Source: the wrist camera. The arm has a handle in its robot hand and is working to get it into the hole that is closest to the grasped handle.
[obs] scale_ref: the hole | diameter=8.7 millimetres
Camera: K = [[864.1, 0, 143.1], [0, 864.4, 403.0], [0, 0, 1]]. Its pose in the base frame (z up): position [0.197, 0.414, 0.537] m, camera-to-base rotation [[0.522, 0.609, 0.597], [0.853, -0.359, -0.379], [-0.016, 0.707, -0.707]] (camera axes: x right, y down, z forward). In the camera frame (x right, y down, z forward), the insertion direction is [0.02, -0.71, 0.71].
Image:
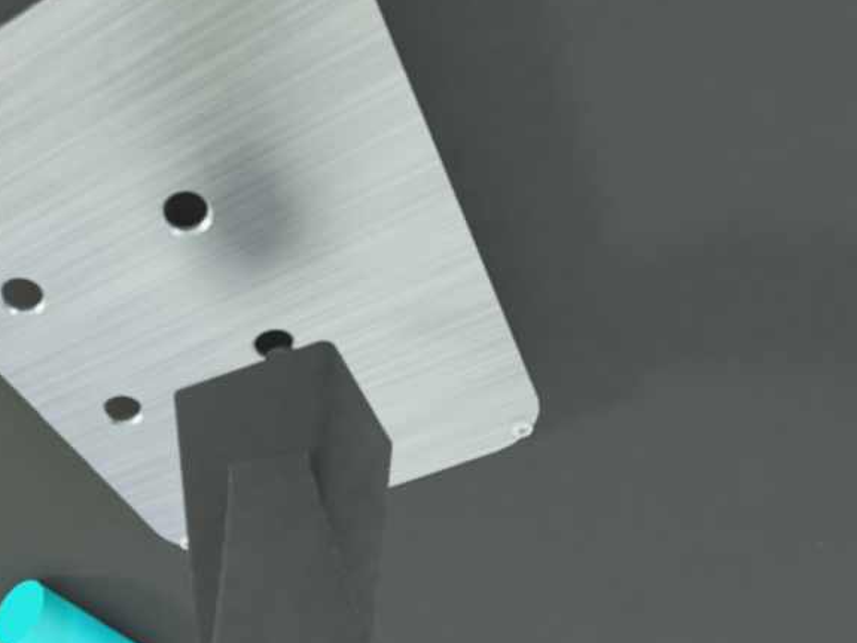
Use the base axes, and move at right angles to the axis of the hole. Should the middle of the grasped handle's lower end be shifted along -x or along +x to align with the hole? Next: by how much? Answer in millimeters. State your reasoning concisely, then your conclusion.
Move right ≈ -1.6 mm, along [0.33, 0.94, 0.00]
Move farther from the camera ≈ 10.2 mm, along [0.94, -0.33, 0.00]
x: -1.6 × 0.33 + 10.2 × 0.94 = 9.1 mm
Answer: +x, 9.1 mm
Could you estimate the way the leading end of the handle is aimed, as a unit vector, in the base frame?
[0.03, 0.09, -1.00]
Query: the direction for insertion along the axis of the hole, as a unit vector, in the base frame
[0.00, 0.00, -1.00]
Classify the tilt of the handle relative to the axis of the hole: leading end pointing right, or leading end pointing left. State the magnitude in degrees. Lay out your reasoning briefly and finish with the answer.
Leading end at [284, 360]
20 mm back along its center line: [284, 436]
If it were straight, that would be at [295, 435]
The difference has a component of 11.2 px left
At about 5.67 px/mm, that's 11.2 / 5.67 = 2.0 mm
Its rear end leans asin(2.0 / 20) = 6° that way, so its leading end points right
Answer: Right, 6 degrees
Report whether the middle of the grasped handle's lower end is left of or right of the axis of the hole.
Right
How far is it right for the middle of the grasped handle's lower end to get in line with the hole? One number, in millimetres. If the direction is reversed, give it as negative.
-1.6
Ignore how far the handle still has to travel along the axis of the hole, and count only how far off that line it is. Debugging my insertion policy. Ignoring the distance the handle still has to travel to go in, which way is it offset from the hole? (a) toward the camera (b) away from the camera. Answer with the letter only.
a
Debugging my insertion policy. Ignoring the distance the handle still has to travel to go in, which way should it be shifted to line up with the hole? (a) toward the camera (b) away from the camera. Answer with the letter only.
b
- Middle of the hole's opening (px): [274, 346]
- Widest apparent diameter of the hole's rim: 41 px
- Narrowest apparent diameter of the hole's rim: 30 px
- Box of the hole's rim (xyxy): [254, 331, 294, 361]
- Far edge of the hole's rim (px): [276, 361]
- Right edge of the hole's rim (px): [294, 343]
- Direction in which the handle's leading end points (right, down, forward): [0.11, -0.72, 0.69]
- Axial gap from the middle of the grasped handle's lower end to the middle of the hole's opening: 15.7 mm
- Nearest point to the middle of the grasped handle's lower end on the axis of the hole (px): [281, 397]
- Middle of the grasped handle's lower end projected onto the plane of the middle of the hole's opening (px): [276, 309]
